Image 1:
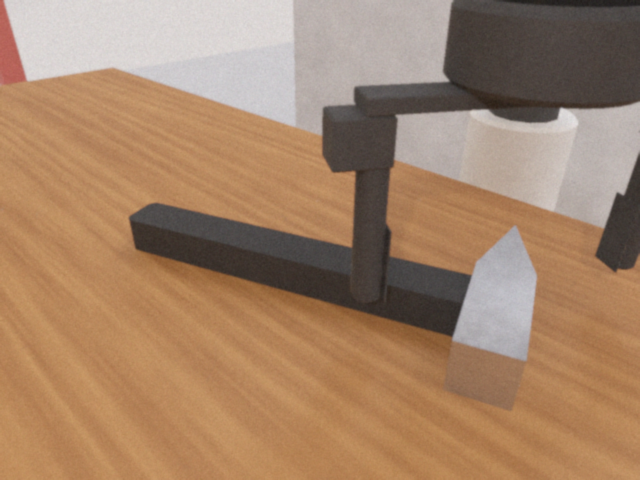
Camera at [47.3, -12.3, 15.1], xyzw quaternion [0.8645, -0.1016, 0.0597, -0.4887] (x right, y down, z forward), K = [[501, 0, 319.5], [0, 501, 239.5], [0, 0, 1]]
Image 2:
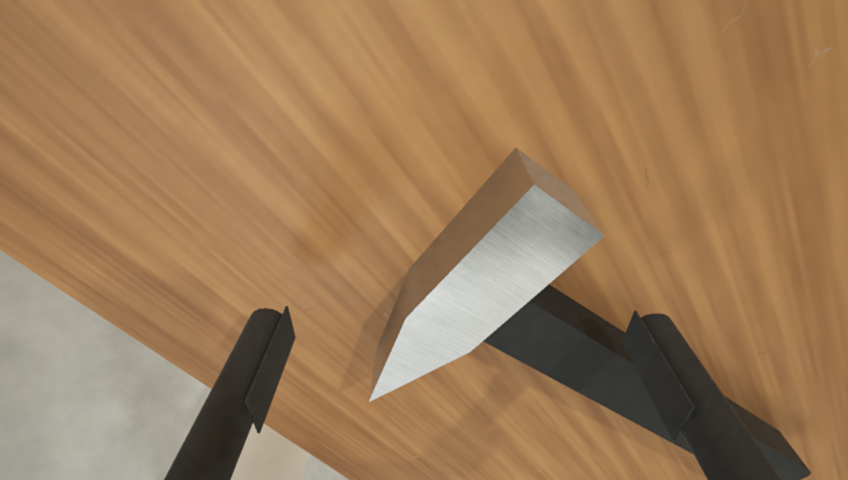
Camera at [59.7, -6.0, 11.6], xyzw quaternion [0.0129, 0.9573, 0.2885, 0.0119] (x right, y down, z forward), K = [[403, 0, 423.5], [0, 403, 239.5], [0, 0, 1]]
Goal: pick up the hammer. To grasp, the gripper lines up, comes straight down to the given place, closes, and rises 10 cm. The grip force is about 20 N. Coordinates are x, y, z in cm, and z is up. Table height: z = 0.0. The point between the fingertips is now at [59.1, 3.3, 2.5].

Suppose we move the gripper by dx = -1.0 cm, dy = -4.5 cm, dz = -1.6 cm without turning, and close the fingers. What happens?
It slips out as the fingers close.

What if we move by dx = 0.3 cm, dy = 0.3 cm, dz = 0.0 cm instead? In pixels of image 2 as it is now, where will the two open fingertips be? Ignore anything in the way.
[285, 330] and [616, 334]
